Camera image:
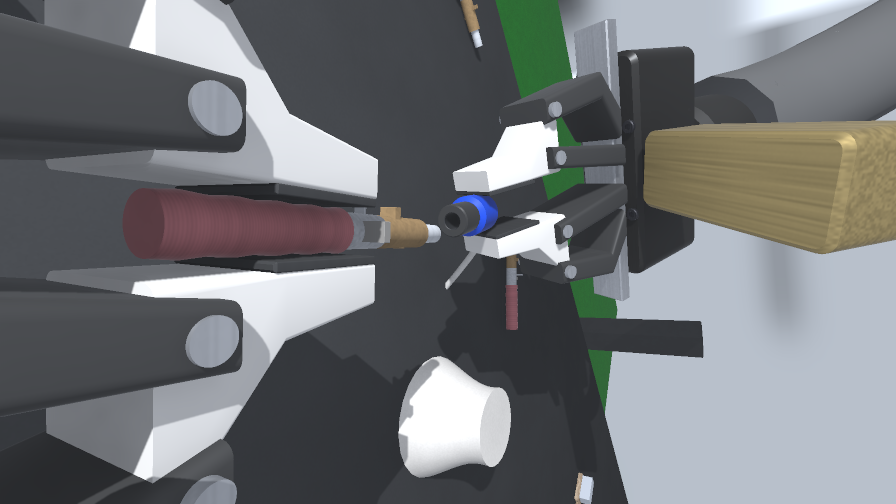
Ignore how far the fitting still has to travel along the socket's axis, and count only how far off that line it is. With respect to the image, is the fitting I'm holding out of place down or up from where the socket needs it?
down
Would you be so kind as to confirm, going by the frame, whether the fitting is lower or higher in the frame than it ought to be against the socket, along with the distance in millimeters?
Lower, 1.6 mm
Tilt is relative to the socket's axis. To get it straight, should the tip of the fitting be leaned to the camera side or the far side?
Lean it 3° to the camera side.
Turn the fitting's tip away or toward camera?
toward
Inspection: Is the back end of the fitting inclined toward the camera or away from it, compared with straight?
The back end is inclined 3° toward the camera.
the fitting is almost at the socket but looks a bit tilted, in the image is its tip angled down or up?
its tip is angled down.
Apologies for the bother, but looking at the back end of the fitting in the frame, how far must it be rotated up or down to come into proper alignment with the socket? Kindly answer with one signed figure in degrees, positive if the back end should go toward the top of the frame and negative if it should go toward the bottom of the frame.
-10°
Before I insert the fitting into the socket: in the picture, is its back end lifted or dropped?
Lifted
